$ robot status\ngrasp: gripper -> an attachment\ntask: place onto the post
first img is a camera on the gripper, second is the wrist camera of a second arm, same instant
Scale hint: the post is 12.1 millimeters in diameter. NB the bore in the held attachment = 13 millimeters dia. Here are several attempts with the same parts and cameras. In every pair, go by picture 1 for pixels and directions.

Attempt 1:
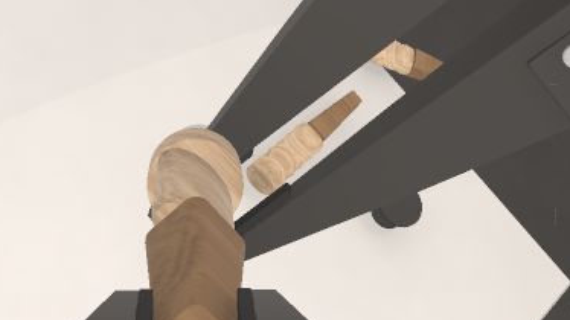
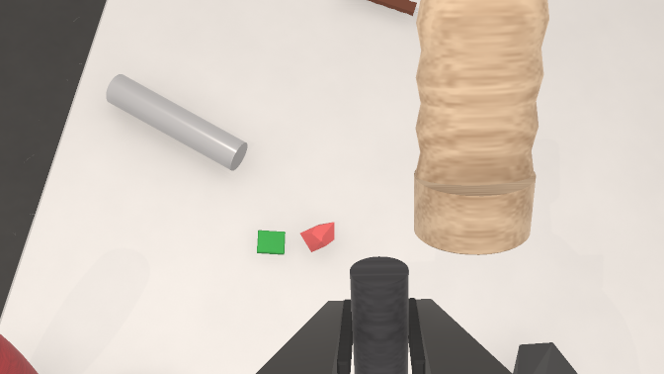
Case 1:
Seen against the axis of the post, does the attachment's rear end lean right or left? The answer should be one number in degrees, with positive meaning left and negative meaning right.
0
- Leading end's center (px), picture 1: (195, 173)
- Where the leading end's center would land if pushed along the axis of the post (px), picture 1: (194, 156)

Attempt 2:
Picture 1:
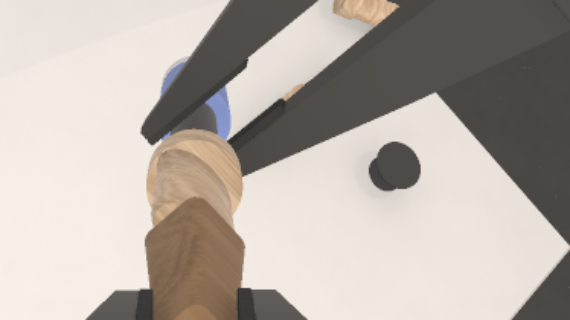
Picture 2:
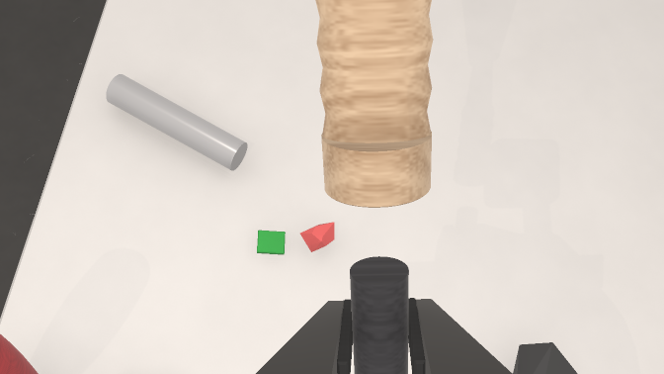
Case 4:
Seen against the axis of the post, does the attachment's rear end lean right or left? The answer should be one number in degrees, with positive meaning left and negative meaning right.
0
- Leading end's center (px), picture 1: (194, 174)
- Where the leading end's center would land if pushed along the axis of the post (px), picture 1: (194, 153)

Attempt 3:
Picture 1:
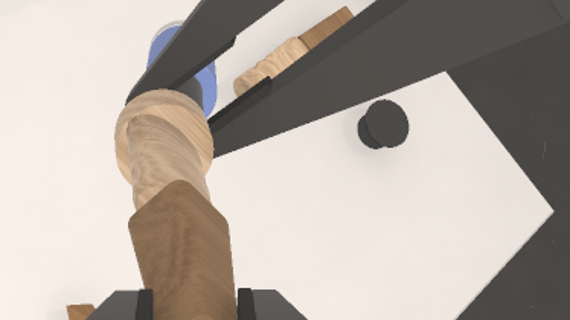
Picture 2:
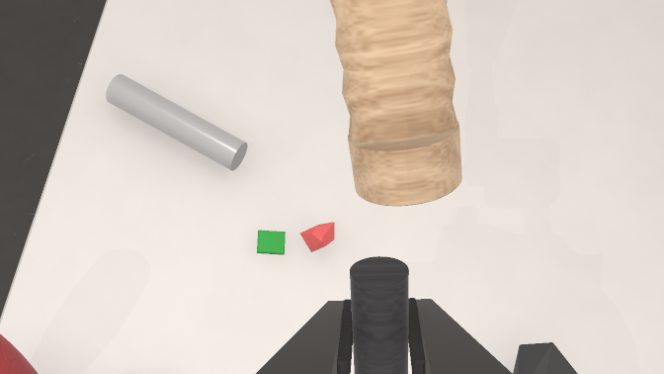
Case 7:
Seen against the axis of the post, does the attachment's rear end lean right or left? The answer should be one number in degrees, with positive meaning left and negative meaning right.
-6
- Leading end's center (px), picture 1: (161, 134)
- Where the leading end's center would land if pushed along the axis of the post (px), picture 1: (164, 110)

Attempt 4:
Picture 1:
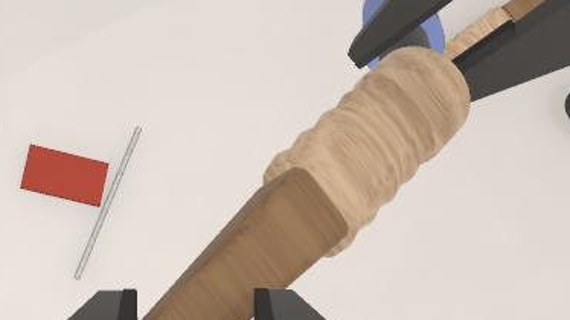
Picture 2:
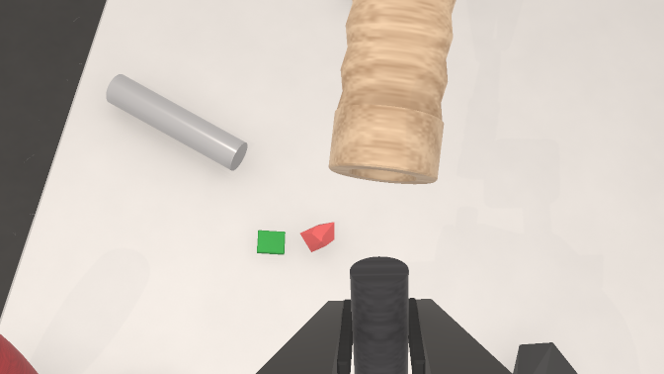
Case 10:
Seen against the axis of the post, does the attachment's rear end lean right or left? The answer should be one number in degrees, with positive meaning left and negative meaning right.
+26
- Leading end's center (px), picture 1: (420, 94)
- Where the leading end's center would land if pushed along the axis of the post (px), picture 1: (415, 68)

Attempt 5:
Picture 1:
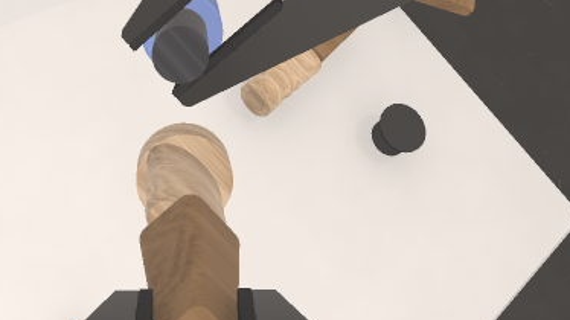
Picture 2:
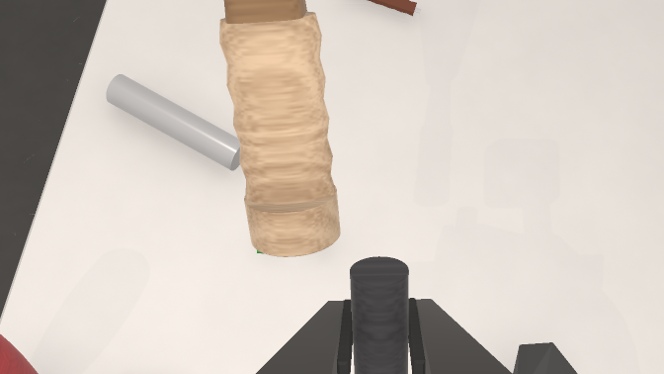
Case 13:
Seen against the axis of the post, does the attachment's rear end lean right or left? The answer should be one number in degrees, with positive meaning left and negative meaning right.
-2
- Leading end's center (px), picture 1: (183, 168)
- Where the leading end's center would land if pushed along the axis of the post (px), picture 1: (183, 167)
